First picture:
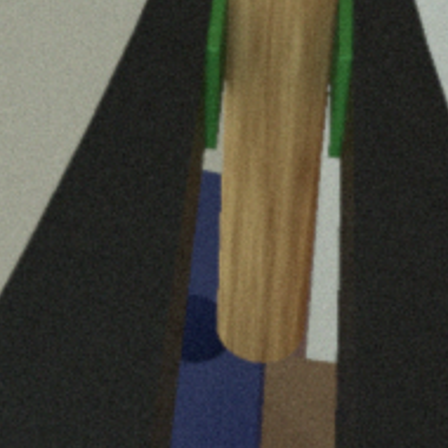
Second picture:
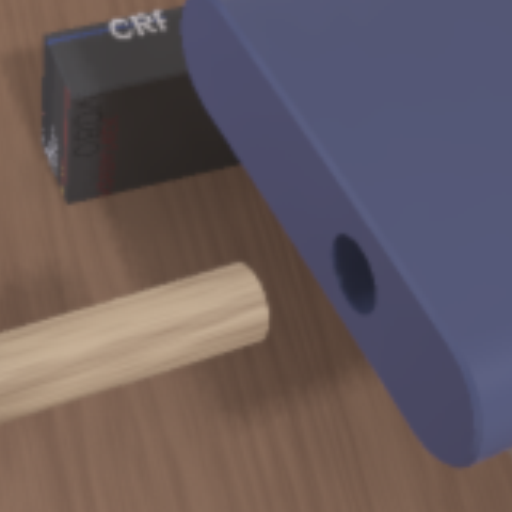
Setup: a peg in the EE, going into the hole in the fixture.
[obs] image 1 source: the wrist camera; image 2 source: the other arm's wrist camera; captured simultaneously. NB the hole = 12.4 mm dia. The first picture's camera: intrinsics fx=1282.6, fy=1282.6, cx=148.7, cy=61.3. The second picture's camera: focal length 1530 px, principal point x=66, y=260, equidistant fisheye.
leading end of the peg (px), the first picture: x=260, y=326
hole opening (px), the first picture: x=192, y=328
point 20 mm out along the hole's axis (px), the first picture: x=205, y=244
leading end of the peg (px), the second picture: x=247, y=302
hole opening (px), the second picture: x=353, y=274
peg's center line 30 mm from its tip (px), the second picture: x=64, y=358
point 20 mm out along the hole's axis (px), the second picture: x=231, y=318
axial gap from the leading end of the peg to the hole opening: 12.5 mm
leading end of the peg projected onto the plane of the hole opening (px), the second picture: x=319, y=276
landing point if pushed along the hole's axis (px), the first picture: x=249, y=376
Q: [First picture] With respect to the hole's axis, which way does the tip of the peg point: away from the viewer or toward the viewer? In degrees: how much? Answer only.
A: 0°
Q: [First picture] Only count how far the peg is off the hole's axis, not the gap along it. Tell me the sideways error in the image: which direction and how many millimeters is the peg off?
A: Right, 9.8 mm
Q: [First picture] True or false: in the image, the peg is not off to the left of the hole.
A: True
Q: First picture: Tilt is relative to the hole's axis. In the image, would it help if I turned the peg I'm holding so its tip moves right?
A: No
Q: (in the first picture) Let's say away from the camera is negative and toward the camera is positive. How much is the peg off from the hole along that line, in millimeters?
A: +6.3 mm
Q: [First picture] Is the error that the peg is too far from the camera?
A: No
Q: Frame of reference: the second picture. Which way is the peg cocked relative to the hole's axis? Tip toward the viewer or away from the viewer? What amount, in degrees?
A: away, 5°
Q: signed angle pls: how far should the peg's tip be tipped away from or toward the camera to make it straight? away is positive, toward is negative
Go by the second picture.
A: -5°
